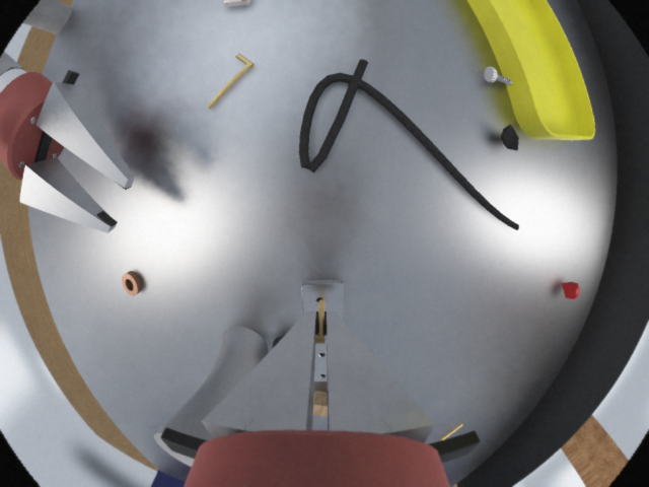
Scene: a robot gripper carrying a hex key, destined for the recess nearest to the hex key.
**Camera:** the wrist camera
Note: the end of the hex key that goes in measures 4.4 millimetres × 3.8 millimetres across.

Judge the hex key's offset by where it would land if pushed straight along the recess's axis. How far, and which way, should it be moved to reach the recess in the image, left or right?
1.7 mm left
